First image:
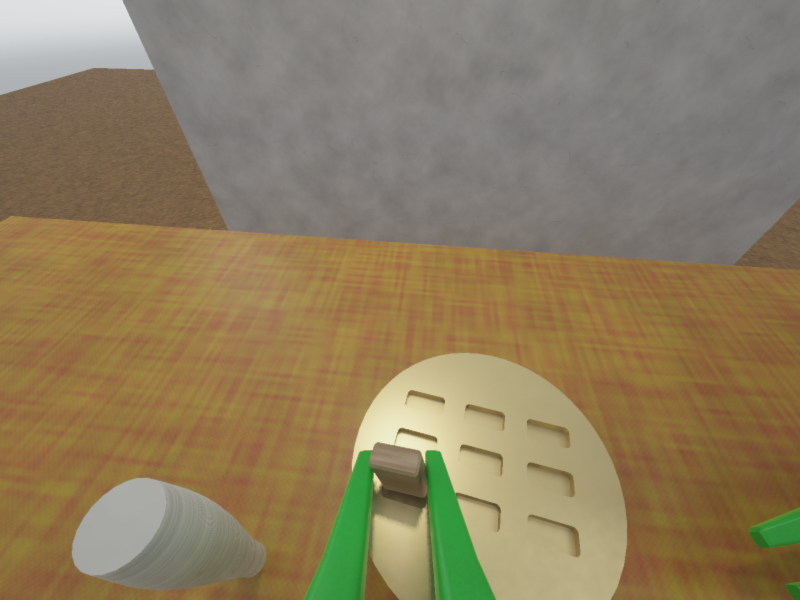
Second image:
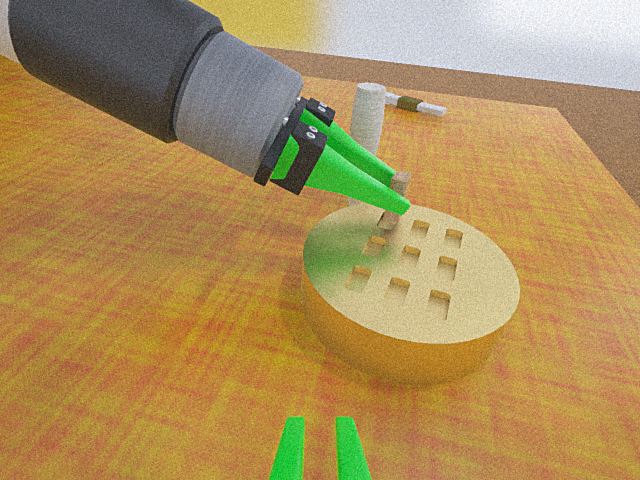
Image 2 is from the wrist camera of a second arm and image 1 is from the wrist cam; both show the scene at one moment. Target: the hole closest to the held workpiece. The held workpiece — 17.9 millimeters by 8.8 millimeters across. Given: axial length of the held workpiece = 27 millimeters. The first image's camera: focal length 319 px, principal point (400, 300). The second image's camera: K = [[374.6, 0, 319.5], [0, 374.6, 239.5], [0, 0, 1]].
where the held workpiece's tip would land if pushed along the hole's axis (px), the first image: (406, 483)
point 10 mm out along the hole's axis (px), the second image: (390, 206)
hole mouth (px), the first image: (405, 489)
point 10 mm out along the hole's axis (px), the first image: (405, 483)
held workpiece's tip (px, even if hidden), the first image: (406, 481)
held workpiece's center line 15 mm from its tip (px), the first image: (400, 469)
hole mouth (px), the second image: (387, 220)
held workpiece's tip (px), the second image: (392, 218)
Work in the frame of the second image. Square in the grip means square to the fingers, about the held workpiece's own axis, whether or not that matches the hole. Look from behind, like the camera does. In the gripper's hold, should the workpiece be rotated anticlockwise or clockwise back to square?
It should be rotated anticlockwise by 14 degrees.
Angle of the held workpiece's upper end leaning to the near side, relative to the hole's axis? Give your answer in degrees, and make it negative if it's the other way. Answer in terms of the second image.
-10
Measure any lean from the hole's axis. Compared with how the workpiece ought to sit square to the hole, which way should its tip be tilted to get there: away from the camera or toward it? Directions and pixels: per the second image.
Away from the camera
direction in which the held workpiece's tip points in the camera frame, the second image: [-0.12, 0.88, 0.47]
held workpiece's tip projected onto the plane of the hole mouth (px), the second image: (391, 221)
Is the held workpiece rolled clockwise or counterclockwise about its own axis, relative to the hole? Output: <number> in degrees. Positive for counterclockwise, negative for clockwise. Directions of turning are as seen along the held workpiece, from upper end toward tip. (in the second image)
+1
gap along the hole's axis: 2.2 mm
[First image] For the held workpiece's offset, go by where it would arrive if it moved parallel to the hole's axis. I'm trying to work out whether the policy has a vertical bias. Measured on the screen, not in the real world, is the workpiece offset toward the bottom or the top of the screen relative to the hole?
Top
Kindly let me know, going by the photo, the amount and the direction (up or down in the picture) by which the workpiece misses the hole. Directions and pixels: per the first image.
Up, 2.4 mm
